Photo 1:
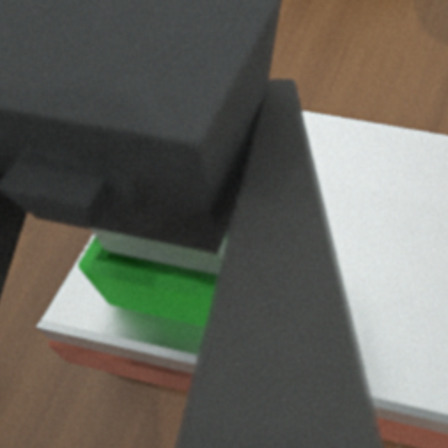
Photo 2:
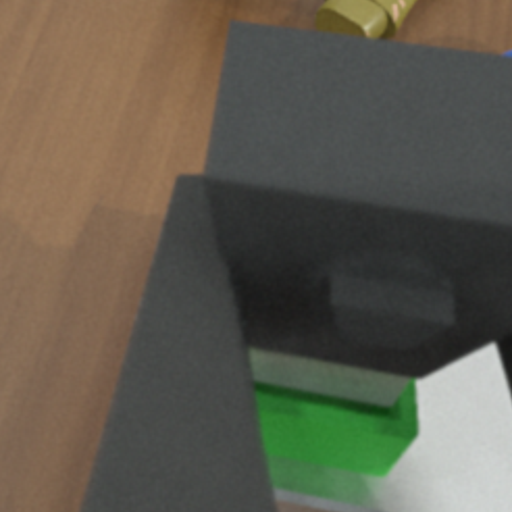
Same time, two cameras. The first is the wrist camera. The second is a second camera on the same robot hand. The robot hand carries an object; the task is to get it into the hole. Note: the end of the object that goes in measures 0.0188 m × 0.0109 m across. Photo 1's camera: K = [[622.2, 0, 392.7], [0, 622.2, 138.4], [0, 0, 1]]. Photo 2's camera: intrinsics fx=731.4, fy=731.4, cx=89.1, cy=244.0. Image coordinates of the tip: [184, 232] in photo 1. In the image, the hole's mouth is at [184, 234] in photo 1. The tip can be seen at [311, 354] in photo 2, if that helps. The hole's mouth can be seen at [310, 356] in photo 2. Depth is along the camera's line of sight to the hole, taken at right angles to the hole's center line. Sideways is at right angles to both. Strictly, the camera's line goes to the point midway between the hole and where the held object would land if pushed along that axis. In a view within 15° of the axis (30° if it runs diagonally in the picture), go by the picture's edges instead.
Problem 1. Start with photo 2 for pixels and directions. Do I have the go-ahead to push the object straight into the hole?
Yes. It's lined up and straight, so push it straight in.
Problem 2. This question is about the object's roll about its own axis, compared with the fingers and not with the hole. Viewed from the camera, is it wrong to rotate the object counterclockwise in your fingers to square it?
No
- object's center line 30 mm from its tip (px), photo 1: [114, 91]
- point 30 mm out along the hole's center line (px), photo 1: [113, 93]
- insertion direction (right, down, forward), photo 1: [0.00, 0.63, 0.77]
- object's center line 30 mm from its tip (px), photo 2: [386, 188]
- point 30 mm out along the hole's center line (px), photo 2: [385, 191]
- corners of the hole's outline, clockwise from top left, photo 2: [236, 304], [389, 332], [393, 414], [227, 381]
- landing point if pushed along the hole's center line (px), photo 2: [310, 355]
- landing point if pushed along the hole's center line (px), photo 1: [184, 233]
